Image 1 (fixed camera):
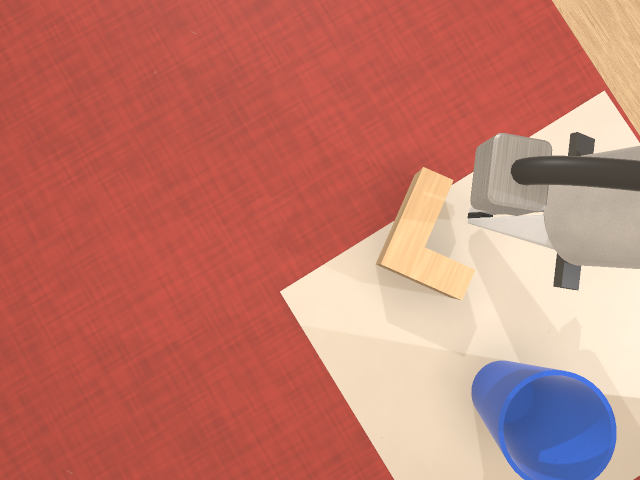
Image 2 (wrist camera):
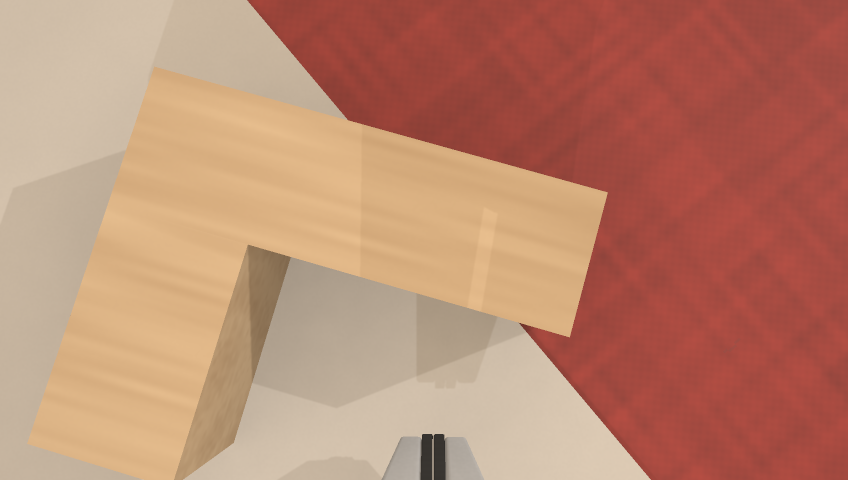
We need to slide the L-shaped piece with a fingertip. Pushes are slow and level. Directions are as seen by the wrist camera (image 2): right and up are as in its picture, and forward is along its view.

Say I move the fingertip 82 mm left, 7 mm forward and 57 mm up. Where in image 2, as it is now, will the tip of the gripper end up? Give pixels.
(64, 191)

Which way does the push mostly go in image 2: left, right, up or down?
left

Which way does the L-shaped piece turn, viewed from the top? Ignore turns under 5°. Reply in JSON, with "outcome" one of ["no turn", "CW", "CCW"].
{"outcome": "CW"}
